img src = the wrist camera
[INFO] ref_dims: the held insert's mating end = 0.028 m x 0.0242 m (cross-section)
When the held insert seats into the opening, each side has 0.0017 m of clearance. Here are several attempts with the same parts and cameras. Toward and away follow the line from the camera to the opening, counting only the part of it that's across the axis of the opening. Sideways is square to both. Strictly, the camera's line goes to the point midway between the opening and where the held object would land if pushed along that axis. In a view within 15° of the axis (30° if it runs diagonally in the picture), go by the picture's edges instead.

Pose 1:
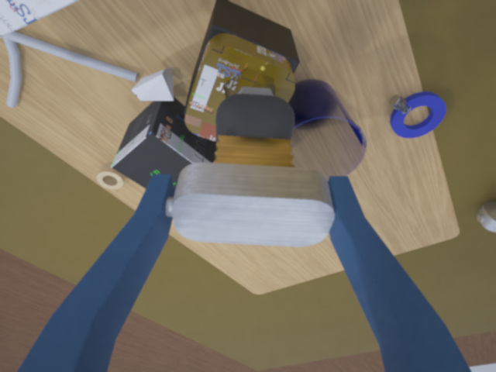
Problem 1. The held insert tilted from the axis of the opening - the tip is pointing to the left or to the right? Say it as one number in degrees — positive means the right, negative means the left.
+2
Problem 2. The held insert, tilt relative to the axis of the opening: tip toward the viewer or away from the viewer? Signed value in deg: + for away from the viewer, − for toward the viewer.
0
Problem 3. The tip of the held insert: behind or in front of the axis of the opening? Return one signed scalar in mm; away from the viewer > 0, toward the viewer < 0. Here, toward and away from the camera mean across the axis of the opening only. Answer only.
+1.5

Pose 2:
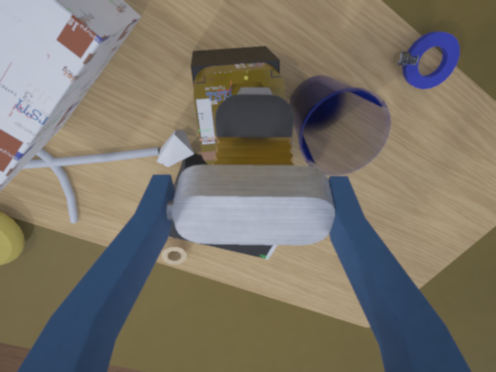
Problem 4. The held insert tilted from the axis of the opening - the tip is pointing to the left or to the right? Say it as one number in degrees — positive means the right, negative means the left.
+12
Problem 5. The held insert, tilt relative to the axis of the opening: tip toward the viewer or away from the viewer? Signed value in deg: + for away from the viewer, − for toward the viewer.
-10
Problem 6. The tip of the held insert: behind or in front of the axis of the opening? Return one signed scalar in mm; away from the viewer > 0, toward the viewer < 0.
-3.1

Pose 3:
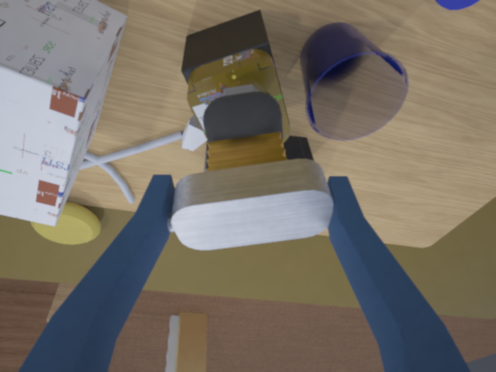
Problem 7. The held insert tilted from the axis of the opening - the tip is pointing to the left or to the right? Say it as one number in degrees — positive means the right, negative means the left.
0
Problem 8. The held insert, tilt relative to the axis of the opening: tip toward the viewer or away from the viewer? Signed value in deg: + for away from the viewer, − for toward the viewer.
0
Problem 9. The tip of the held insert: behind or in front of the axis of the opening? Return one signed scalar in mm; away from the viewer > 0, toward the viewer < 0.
-5.3

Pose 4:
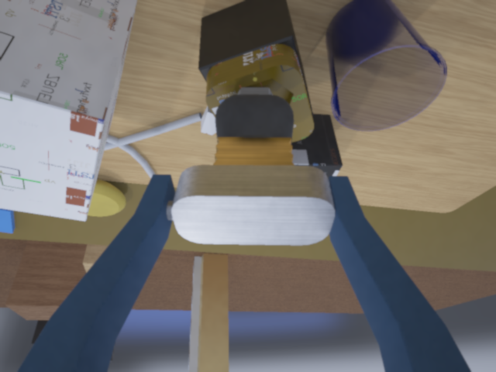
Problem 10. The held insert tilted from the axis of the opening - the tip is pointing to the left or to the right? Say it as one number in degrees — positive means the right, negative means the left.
+3
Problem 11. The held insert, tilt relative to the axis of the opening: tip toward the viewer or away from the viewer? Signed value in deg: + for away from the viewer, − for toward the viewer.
+12

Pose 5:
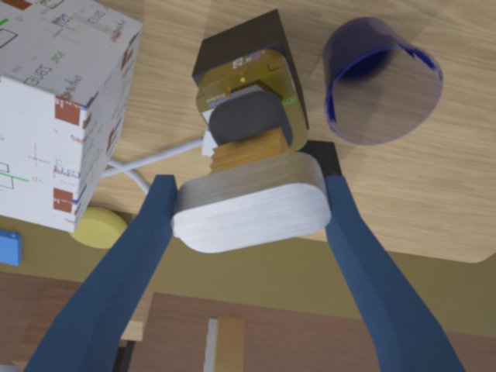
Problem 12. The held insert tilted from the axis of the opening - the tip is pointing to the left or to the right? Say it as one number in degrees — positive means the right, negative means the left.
0
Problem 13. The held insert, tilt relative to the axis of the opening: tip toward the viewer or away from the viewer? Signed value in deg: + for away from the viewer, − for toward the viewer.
0
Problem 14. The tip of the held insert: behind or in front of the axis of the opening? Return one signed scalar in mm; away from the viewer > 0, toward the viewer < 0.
+0.1

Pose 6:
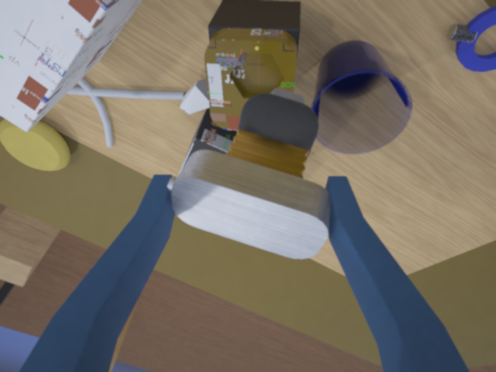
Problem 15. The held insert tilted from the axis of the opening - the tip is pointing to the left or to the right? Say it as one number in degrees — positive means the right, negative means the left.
+8
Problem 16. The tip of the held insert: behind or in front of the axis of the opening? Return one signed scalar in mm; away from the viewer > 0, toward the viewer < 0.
+4.7

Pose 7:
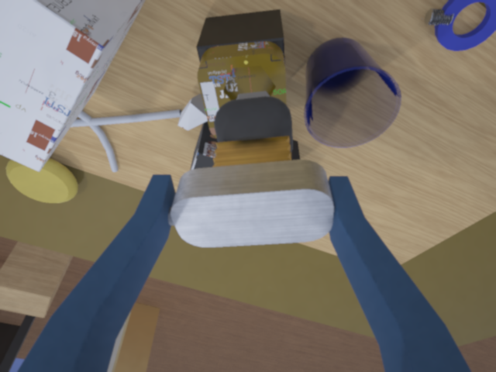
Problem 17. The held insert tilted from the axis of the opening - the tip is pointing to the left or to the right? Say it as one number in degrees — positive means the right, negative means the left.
0
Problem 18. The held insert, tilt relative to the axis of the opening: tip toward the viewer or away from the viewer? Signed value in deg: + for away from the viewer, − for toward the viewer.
+3
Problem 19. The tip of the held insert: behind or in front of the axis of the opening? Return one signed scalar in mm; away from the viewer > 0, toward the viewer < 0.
-0.7

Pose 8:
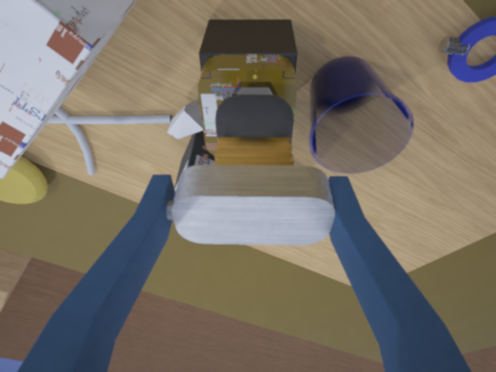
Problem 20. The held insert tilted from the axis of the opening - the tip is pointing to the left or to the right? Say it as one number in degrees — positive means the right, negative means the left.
0
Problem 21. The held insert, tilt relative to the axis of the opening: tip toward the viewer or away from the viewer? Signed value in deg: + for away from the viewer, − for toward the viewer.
0
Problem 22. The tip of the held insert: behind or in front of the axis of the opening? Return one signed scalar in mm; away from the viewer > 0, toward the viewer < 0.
0.0
